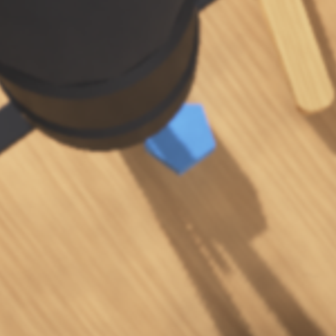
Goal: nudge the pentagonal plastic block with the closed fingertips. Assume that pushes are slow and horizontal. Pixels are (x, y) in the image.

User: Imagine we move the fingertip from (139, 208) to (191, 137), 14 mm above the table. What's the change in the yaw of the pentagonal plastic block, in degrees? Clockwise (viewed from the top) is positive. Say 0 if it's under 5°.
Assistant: -53
